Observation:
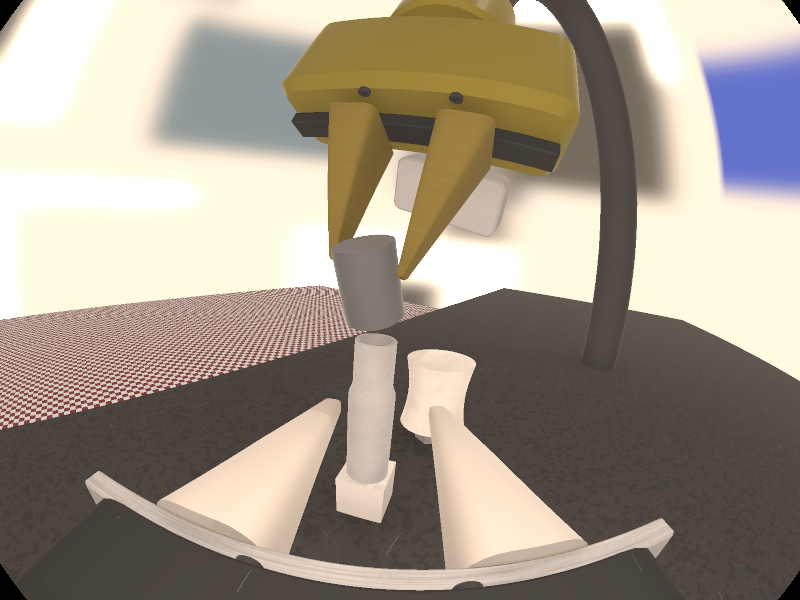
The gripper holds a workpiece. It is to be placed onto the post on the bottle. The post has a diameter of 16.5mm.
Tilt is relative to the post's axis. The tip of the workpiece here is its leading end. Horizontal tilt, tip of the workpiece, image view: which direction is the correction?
Left
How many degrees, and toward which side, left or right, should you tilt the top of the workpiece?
13 degrees, right
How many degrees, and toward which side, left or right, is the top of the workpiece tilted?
13 degrees, left
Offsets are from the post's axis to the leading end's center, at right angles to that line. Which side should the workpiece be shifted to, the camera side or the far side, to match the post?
The far side, 8.0 mm.
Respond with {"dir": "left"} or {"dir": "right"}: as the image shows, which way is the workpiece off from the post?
{"dir": "left"}
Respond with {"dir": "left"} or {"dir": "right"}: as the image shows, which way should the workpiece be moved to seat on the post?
{"dir": "right"}
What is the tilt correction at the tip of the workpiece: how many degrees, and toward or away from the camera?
16° toward the camera
